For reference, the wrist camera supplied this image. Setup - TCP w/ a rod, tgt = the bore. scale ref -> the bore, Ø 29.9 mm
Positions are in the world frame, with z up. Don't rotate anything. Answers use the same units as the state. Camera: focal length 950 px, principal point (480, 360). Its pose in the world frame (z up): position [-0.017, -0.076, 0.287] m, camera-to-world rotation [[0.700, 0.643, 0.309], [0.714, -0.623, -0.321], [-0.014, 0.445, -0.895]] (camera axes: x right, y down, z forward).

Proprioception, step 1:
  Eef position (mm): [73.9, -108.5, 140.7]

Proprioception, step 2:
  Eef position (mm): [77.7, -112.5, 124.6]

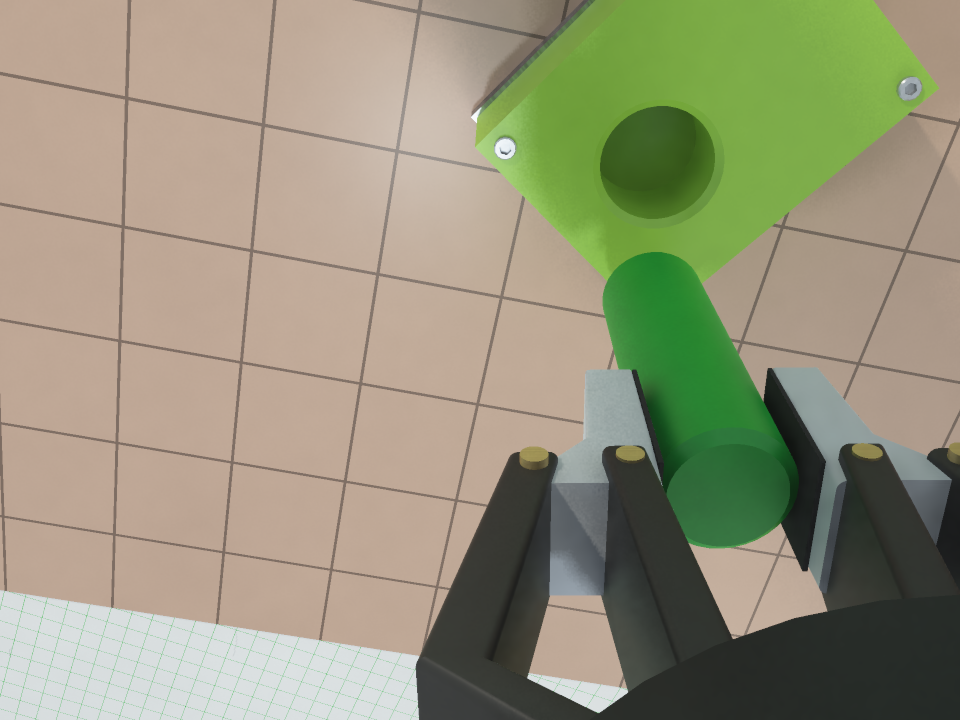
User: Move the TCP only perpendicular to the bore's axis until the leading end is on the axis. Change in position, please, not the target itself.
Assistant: [-18.3, 21.6, 0.0]
